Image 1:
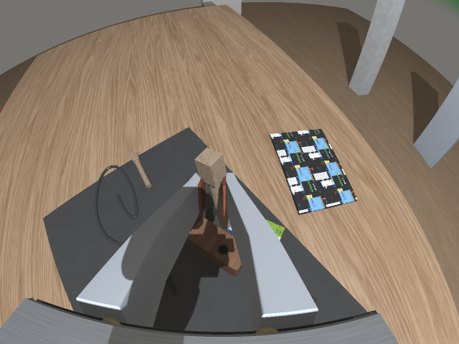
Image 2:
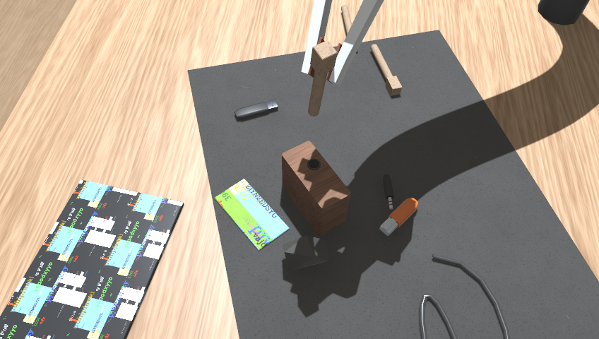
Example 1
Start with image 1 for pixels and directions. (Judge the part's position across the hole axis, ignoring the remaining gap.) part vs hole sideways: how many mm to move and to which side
4 mm, left
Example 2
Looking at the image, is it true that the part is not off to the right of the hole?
No
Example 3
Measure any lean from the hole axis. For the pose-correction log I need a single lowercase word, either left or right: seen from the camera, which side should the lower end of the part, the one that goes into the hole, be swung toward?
left
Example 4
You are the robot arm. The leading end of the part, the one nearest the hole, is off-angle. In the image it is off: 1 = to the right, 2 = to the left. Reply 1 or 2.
1
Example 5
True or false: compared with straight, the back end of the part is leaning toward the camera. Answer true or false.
false
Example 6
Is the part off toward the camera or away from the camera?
away from the camera
